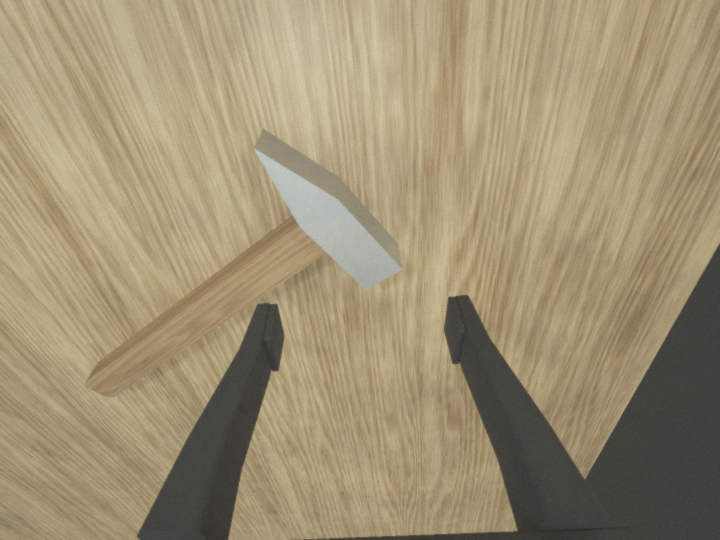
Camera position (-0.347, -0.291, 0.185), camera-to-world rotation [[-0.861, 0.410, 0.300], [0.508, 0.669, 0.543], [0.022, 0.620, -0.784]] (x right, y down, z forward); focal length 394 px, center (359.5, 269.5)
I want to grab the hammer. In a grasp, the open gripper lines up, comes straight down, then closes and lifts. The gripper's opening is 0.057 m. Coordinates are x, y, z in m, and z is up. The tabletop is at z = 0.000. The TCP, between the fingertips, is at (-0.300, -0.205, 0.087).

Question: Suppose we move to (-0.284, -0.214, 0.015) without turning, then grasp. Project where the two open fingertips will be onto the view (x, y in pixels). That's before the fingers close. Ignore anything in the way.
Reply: (263, 215) and (378, 210)

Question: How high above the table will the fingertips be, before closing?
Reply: 0.015 m

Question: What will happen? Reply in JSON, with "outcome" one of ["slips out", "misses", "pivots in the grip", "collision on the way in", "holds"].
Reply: {"outcome": "holds"}
